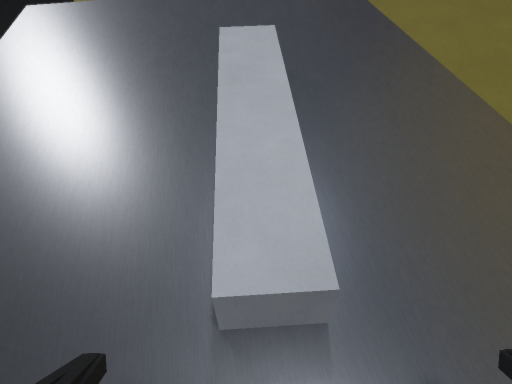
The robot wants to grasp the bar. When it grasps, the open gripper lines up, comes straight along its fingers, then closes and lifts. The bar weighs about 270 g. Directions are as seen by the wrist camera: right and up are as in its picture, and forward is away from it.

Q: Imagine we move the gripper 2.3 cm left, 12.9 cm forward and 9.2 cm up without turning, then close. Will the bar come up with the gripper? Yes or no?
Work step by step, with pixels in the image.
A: Open fingertips: (160, 110) and (314, 108)
Their height above the table: 2.0 cm
Way in: clear.
The fingers overlap it by 1.7 cm from their tips.
Width at the pads: 4.5 cm
Once gripped, the pads press on it head-on.
Weight: about 270 g
Center of mass: (256, 127)
The pads can hold that.
Answer: Yes

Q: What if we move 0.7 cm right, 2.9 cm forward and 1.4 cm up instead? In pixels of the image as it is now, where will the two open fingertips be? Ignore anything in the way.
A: (166, 275) and (456, 272)
